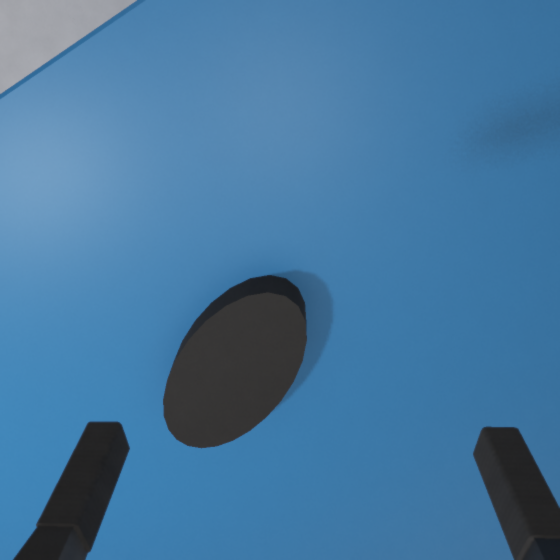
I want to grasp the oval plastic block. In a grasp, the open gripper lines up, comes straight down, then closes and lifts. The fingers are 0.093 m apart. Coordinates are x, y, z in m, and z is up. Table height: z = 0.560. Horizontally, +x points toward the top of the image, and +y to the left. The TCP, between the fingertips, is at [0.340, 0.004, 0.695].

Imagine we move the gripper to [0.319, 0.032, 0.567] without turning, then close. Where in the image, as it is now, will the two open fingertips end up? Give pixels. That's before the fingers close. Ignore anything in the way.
[161, 262] and [331, 261]

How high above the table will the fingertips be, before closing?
0.007 m

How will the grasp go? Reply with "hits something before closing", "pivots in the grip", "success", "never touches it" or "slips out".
never touches it

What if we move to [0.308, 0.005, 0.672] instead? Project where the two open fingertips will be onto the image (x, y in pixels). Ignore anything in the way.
[163, 439] and [427, 443]

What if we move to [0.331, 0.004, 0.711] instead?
[111, 511] and [490, 520]
